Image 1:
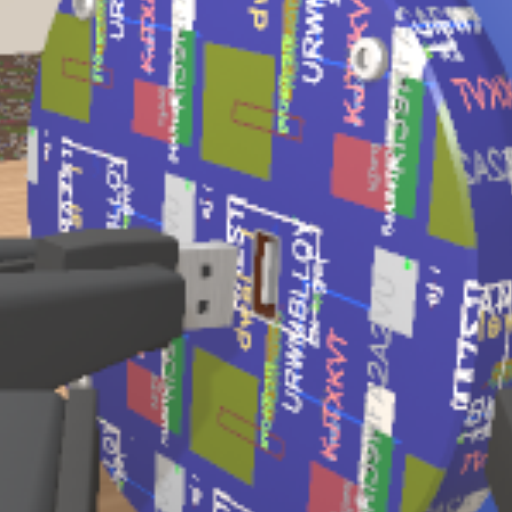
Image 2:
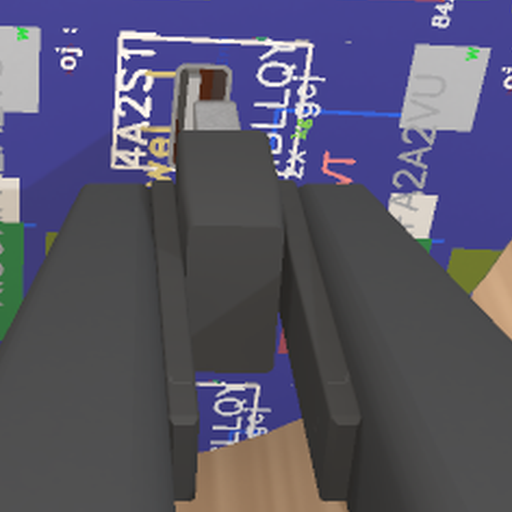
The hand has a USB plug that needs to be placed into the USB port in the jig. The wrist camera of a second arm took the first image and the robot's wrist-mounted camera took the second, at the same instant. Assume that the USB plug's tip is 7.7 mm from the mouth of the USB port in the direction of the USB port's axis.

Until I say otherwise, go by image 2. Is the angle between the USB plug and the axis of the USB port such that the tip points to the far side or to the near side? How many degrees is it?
5° to the far side
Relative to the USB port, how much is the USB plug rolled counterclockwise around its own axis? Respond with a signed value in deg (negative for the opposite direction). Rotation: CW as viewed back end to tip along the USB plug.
3
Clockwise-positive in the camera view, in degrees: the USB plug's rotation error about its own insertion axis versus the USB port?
-3°
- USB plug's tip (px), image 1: (227, 283)
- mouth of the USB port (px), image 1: (265, 276)
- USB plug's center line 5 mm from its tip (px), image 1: (199, 285)
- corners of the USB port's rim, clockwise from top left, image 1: (256, 231), (278, 239), (274, 321), (252, 311)
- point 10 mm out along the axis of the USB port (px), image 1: (211, 285)
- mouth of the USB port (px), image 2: (199, 118)
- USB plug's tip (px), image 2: (212, 151)
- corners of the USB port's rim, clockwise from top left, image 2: (180, 67), (228, 69), (216, 167), (172, 165)
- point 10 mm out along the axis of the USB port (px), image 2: (206, 163)
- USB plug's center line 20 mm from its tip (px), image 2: (224, 242)
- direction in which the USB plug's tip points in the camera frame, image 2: [0.03, -0.43, 0.90]
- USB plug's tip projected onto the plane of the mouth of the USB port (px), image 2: (206, 117)
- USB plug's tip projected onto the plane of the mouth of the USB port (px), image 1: (268, 275)
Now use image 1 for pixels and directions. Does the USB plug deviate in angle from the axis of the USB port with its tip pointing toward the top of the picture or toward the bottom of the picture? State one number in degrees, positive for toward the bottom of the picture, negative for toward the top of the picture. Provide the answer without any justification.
5
